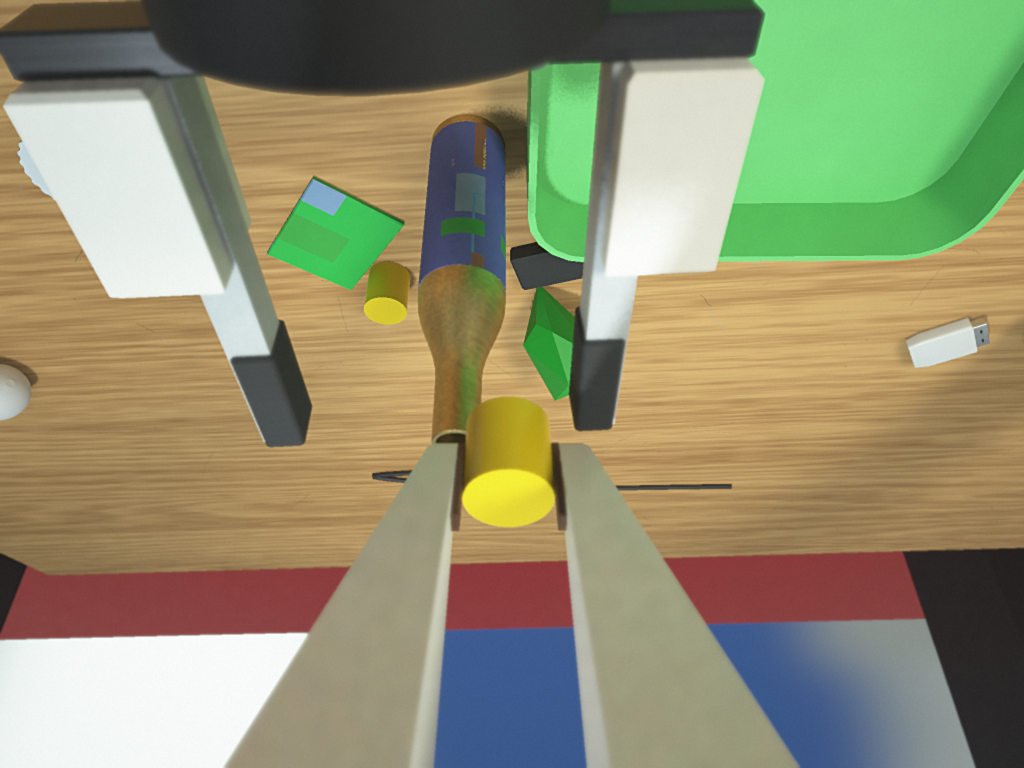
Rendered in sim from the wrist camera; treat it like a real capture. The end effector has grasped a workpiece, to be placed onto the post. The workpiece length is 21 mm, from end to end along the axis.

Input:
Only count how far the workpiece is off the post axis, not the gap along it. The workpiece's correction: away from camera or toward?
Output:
Away from the camera.
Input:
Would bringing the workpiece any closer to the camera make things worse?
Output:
Yes
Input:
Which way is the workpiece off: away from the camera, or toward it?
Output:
toward
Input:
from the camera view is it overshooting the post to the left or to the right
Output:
to the right
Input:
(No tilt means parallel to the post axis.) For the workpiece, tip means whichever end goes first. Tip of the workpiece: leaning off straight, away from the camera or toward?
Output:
Away
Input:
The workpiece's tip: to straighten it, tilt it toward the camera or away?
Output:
Toward, by 14°.
